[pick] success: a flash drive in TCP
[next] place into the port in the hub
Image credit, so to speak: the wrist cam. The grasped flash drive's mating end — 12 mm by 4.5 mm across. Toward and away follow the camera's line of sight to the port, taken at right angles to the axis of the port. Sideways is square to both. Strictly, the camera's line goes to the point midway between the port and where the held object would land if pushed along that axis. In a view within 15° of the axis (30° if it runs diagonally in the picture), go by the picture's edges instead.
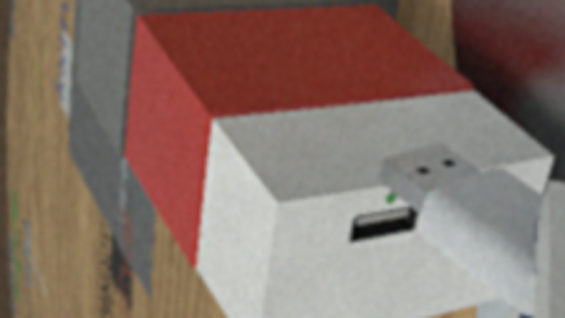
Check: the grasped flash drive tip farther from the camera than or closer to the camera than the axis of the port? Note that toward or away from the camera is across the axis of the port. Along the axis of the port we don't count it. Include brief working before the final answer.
Tip at (409,161), port at (384,223)
Gap along the axis ≈ 1.0 mm
Pushed straight in, it lands at (405,157)
Its miss has a component of 33.3 px closer to the camera
Scale that way ≈ 4.22 px/mm
Offset = 33.3 / 4.22 = 7.9 mm
=> closer

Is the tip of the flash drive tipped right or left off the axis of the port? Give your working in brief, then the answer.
Tip at (409,161)
20 mm back along its center line: (498,227)
If it were straight, that would be at (483,232)
The difference has a component of 15.1 px right
At about 6.89 px/mm, that's 15.1 / 6.89 = 2.2 mm
Its tail end leans asin(2.2 / 20) = 6° that way, so its tip points left
=> left

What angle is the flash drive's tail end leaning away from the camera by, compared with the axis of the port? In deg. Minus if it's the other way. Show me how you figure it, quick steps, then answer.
Tip at (409,161)
20 mm back along its center line: (498,227)
If it were straight, that would be at (483,232)
The difference has a component of 8.1 px farther from the camera
At about 4.16 px/mm, that's 8.1 / 4.16 = 1.9 mm
Its tail end leans asin(1.9 / 20) = 5° that way, so its tip points closer to the camera
=> 5

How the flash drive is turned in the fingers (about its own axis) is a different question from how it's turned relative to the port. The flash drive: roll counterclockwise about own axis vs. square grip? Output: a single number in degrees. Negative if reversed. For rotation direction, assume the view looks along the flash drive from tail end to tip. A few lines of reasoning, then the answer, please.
Across its tip, its midline runs from (406,173) to (411,148)
Square in the fingers, that would run from (406,173) to (411,148)
So it's rolled about 0°
=> 0

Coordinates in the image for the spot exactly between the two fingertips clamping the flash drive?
(552,249)

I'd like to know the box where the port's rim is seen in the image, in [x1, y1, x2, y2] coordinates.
[349, 206, 418, 241]

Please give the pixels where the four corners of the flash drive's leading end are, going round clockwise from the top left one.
(382,156), (439,141), (434,165), (377,181)
